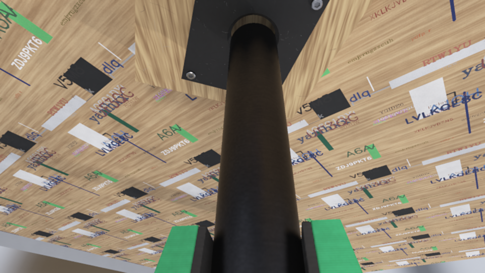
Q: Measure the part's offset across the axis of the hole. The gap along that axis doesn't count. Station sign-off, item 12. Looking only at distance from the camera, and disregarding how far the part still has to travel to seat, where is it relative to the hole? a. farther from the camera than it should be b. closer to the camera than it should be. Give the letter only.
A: b

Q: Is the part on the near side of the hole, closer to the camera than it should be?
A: Yes
